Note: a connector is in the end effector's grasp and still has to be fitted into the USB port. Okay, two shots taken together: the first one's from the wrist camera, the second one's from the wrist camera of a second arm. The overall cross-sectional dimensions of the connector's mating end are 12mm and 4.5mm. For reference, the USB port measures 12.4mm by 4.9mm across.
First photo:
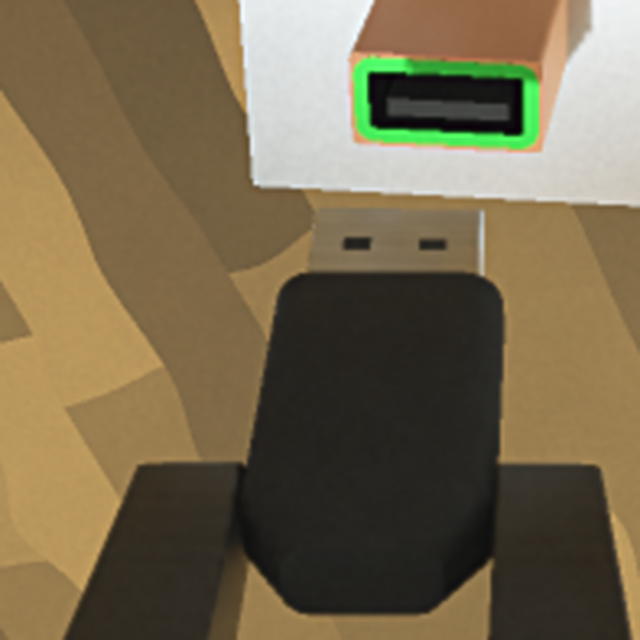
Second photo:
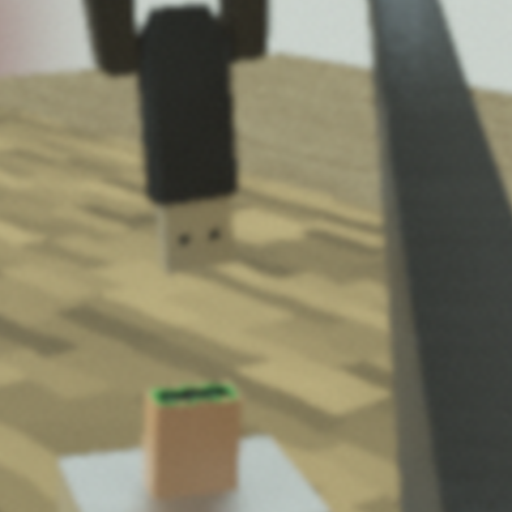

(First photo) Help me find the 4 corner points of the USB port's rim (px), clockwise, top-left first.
x=366, y=70, x=524, y=77, x=525, y=136, x=369, y=128
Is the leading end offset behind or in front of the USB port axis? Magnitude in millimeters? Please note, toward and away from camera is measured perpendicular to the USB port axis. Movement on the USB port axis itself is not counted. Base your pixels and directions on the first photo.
0 mm
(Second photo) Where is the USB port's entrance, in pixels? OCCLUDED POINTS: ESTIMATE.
x=193, y=394
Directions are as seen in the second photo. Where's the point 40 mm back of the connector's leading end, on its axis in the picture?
x=181, y=30
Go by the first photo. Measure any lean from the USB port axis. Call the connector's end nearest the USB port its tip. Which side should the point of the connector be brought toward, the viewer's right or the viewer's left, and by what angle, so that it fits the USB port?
The viewer's right, 6°
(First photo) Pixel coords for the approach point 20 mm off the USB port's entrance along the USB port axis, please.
x=405, y=219
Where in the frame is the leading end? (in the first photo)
x=400, y=235
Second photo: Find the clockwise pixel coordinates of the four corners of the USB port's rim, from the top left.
x=154, y=392, x=224, y=385, x=232, y=396, x=162, y=403
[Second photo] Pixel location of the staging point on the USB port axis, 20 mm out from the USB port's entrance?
x=198, y=280
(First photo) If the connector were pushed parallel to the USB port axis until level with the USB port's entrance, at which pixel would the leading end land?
x=446, y=104
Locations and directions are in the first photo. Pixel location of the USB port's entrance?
x=446, y=103
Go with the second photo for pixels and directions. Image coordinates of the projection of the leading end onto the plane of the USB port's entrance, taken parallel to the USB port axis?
x=193, y=394
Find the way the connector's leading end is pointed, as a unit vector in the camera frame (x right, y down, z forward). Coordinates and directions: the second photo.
[0.06, 0.99, 0.16]
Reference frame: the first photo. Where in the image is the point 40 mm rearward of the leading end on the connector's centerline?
x=366, y=543
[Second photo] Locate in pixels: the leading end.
x=198, y=266
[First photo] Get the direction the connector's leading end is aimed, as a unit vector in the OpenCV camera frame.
[0.00, -0.60, 0.80]
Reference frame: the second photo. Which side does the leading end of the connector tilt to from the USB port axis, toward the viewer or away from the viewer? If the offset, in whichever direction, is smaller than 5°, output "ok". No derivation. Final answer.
ok
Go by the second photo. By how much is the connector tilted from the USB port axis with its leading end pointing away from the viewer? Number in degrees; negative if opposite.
+2
